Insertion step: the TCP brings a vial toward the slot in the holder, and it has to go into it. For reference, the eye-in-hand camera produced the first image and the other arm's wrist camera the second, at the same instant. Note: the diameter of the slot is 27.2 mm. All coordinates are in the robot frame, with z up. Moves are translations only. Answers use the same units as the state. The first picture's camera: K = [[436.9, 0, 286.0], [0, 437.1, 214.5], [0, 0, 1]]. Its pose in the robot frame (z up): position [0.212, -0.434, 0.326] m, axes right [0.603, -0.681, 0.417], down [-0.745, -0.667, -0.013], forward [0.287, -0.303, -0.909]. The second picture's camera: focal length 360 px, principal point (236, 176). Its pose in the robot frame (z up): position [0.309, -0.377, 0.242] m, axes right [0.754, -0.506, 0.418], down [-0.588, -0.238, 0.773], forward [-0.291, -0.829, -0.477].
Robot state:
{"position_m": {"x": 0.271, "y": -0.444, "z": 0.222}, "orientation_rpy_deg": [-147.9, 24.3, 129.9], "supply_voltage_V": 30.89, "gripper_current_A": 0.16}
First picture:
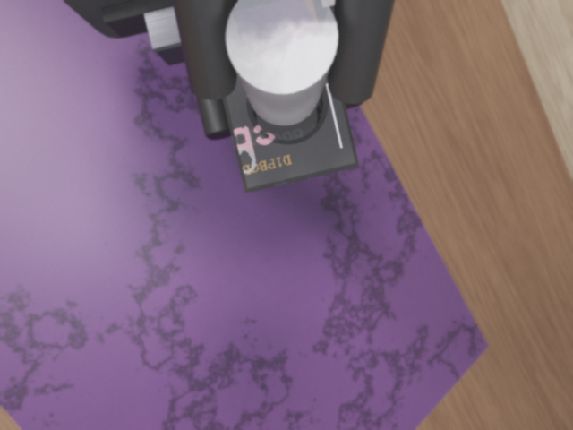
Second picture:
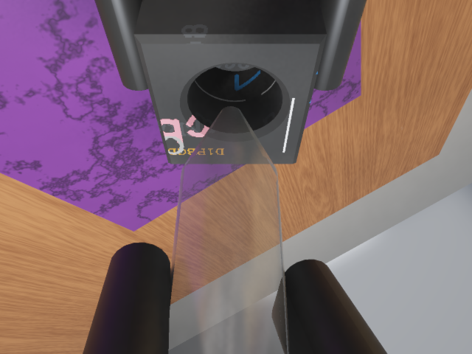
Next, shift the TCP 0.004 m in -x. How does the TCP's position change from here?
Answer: {"x": -0.004, "y": 0.000, "z": 0.000}

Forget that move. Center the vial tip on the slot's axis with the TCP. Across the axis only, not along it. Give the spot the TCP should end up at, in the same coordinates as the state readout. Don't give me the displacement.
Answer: {"x": 0.272, "y": -0.445, "z": 0.222}
